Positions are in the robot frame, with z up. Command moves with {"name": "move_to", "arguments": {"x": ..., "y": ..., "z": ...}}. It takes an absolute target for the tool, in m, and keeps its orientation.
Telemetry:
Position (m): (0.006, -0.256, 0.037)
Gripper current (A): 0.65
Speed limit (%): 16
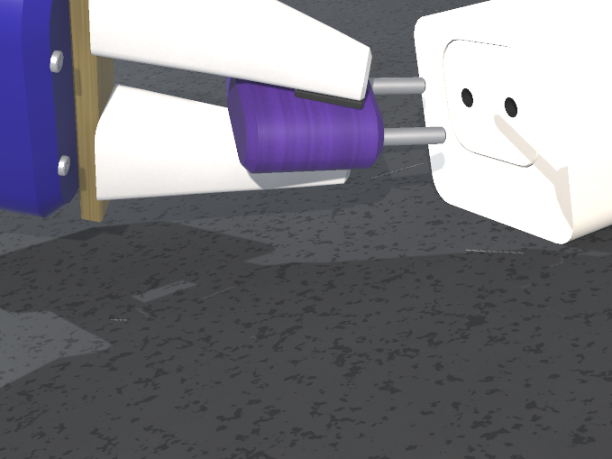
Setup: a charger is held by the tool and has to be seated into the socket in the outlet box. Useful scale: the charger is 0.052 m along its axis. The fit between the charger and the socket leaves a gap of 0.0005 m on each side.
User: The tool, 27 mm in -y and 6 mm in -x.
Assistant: {"name": "move_to", "arguments": {"x": 0.000, "y": -0.283, "z": 0.037}}
